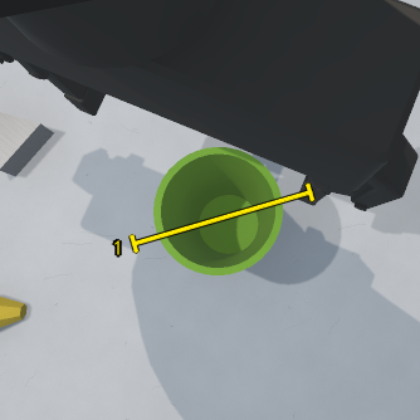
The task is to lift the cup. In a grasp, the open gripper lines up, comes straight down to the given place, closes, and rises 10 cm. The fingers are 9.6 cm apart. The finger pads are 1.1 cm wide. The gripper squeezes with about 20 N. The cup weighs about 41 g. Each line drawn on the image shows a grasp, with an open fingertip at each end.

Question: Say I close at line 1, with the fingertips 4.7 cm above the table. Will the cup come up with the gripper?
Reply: Yes
